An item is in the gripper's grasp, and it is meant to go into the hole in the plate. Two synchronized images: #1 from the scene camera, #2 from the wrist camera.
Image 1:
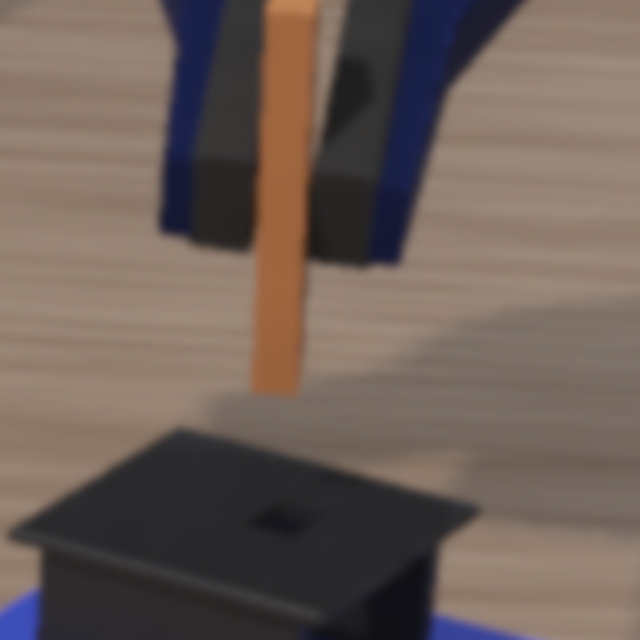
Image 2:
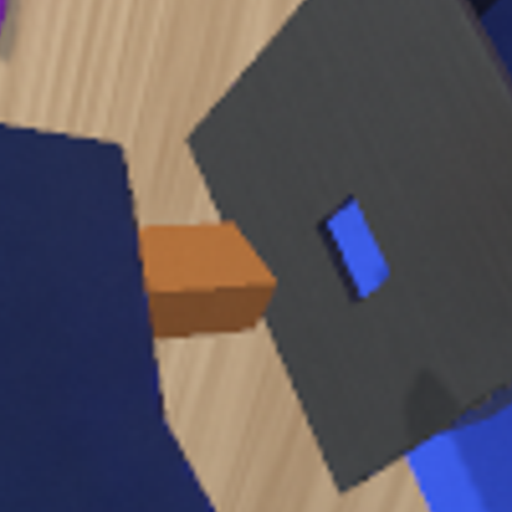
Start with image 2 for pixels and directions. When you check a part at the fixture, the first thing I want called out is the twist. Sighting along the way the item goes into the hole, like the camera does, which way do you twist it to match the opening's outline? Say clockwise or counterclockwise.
clockwise

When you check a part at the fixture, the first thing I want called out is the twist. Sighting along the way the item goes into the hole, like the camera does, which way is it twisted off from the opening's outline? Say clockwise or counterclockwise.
counterclockwise

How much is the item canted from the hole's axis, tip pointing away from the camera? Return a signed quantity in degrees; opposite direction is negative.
-2

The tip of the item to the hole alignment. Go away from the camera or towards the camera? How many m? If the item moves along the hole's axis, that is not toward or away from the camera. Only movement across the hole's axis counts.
away, 0.0039 m

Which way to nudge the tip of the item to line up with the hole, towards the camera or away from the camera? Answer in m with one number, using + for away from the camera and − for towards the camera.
0.0039
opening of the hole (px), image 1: (285, 519)
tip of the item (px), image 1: (277, 379)
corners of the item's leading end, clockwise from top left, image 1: (258, 363), (303, 367), (296, 396), (250, 392)
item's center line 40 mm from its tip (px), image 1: (291, 49)
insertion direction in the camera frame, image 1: [-0.07, 0.88, 0.47]
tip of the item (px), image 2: (243, 275)
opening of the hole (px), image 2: (352, 250)
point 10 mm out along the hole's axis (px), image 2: (267, 266)
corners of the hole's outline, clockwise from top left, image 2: (315, 225), (350, 192), (390, 275), (352, 306)
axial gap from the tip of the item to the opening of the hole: 0.0157 m
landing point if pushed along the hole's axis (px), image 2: (381, 248)
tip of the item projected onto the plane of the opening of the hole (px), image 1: (265, 507)

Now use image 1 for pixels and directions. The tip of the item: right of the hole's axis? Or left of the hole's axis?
left

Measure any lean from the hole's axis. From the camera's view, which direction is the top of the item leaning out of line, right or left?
Left

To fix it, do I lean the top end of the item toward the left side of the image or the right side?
Right side
